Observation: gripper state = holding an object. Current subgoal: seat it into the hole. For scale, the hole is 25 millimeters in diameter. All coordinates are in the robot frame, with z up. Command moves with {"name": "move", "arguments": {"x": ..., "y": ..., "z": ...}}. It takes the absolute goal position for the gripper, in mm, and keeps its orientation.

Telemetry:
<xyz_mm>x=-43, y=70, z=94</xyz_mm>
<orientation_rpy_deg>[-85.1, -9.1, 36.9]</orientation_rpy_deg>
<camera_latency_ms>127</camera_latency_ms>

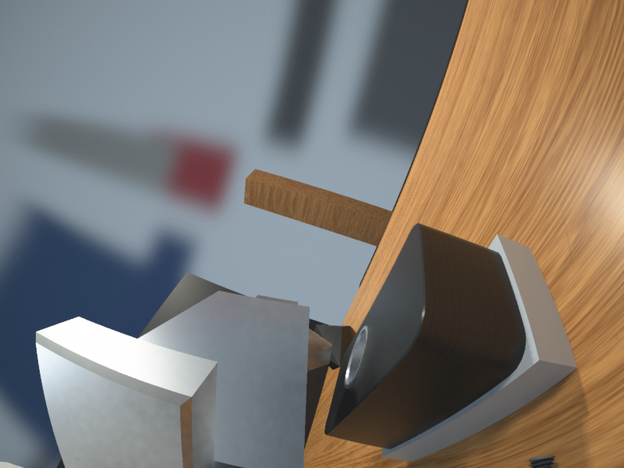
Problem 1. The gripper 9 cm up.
{"name": "move", "arguments": {"x": -43, "y": 70, "z": 184}}
